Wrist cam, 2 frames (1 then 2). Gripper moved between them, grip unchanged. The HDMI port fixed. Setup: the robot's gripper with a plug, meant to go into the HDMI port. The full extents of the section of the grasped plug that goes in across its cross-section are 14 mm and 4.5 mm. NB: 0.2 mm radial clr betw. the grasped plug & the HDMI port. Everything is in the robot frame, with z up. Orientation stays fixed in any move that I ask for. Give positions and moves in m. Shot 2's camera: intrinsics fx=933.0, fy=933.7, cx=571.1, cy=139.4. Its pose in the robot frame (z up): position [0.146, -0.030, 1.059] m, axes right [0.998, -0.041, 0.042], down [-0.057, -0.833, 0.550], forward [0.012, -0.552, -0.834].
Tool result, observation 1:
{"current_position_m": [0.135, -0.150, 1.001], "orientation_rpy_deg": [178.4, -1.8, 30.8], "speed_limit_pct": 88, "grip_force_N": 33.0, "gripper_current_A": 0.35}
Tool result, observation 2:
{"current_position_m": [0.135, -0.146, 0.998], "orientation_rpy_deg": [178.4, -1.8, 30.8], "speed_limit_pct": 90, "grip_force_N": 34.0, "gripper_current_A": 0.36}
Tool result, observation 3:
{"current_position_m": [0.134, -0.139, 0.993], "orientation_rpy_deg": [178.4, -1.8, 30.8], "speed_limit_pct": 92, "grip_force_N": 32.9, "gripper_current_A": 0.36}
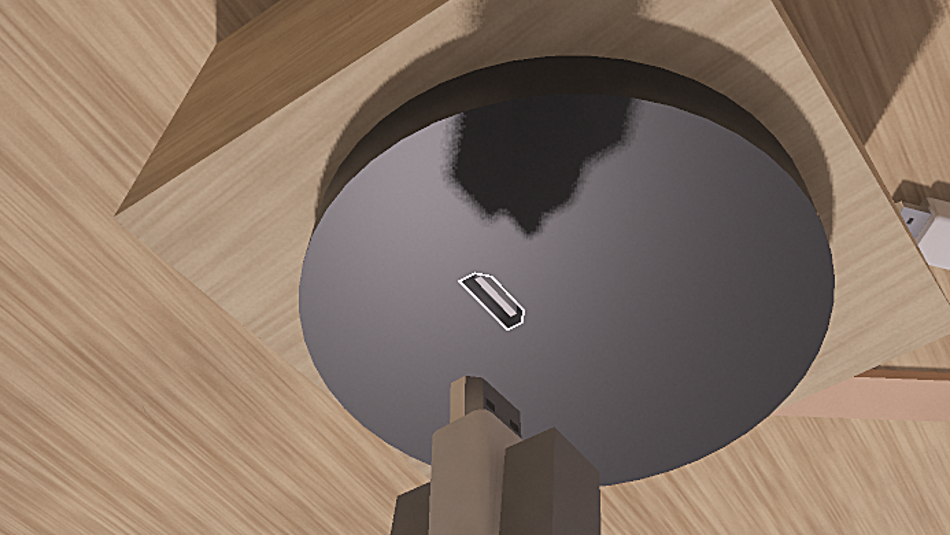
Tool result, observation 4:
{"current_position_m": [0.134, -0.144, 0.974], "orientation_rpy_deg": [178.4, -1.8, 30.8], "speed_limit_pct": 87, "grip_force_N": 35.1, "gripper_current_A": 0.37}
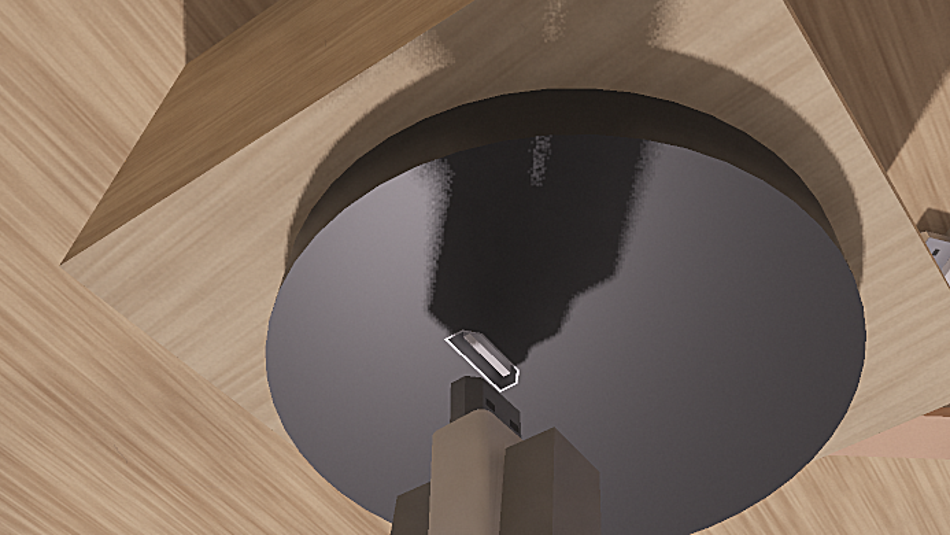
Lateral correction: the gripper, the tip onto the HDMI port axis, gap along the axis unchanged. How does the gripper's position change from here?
[-0.001, 0.000, 0.000]
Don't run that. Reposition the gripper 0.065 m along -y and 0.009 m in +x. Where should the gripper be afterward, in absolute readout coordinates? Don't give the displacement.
[0.143, -0.209, 0.974]
